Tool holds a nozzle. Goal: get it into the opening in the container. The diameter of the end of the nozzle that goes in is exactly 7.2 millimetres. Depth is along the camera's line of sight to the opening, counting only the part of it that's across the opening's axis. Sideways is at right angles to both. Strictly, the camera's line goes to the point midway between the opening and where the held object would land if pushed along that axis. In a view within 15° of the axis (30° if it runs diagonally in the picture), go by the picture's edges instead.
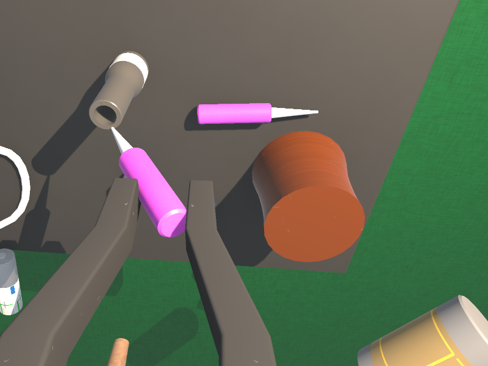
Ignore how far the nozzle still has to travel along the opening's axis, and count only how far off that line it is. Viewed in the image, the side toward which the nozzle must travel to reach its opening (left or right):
Left

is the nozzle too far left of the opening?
no

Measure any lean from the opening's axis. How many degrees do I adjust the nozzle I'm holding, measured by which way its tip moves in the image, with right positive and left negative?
24°

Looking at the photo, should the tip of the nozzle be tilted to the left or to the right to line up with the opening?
To the right.

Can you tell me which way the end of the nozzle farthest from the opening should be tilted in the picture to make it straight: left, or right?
Left

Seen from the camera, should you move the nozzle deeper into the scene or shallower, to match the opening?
Shallower

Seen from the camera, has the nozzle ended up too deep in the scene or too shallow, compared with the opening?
Too deep

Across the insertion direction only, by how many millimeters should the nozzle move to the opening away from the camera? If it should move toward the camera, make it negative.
-4 mm
